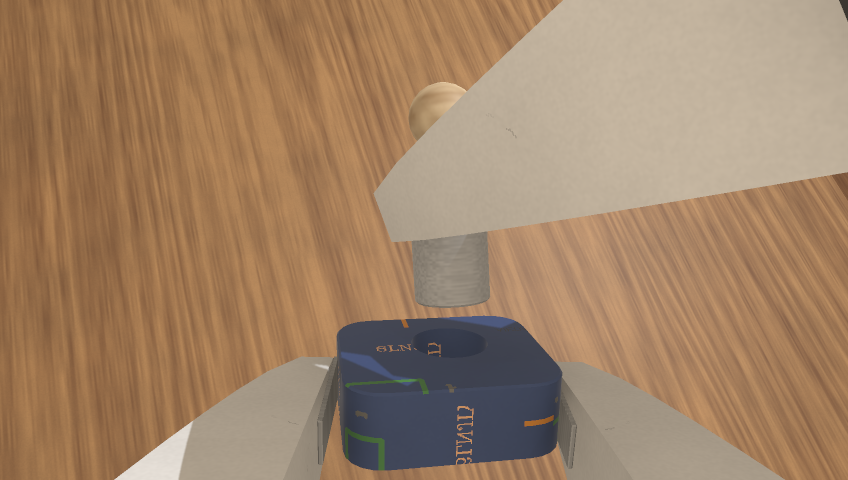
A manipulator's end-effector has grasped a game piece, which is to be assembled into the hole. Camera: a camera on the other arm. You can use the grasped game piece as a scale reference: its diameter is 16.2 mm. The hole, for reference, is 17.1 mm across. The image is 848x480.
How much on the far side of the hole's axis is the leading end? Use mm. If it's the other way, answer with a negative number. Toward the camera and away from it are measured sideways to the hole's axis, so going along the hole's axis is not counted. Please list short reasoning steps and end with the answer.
Leading end at [452, 300], hole at [449, 342]
Gap along the axis ≈ 11.3 mm
Pushed straight in, it lands at [451, 349]
Its miss has a component of 7.0 px to the near side
Scale that way ≈ 1.76 px/mm
Offset = 7.0 / 1.76 = 4.0 mm
So: -4.0
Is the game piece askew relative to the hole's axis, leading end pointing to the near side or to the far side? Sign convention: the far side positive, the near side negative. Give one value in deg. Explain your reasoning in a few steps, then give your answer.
If it were straight, the game piece would be seen about 71° from end-on
It's seen about 78° from end-on
Its rear end leans 78 - 71 = 7° to the far side, so its leading end points to the near side
So: -7
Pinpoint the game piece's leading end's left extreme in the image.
[417, 301]
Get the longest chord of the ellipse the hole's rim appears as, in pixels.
76 px
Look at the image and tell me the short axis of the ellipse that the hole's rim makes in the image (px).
29 px
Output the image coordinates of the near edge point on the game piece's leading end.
[452, 307]
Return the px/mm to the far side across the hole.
1.7
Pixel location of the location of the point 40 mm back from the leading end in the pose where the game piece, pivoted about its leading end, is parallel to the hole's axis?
[458, 110]
